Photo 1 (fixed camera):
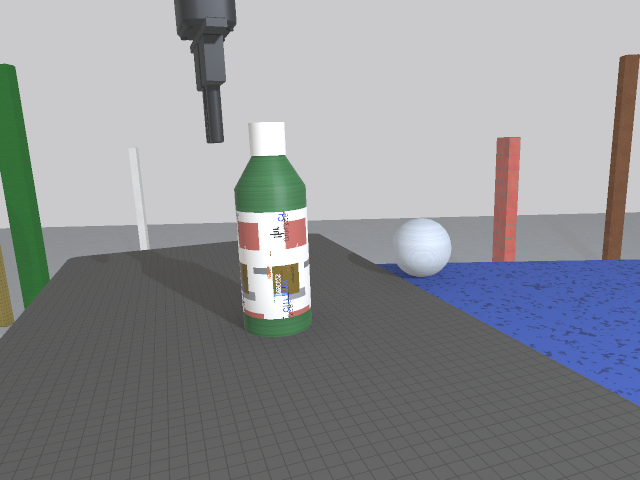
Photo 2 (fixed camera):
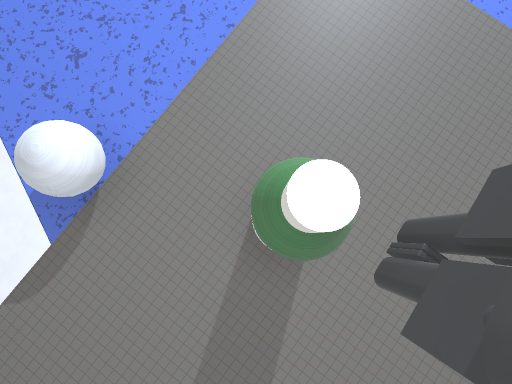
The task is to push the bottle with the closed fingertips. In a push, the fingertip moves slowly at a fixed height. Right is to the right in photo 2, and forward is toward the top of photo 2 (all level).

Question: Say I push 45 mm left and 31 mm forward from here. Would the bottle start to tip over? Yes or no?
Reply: Yes
